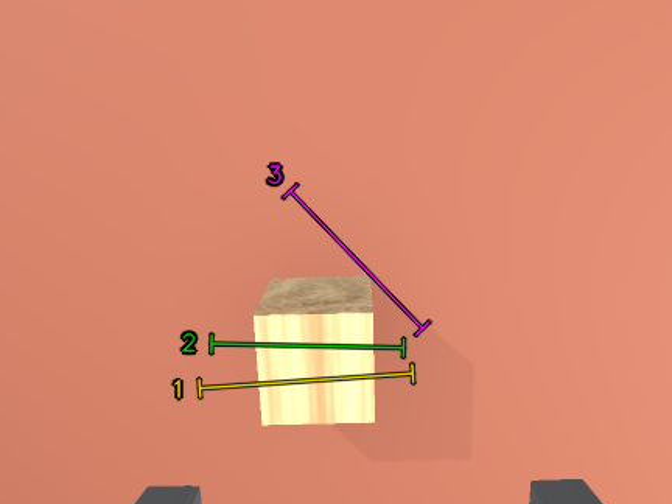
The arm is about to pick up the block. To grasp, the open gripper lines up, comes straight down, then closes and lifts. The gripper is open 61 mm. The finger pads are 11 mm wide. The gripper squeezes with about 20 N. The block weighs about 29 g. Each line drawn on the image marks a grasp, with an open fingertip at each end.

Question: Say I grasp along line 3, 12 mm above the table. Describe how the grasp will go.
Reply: It slips out as the fingers close.
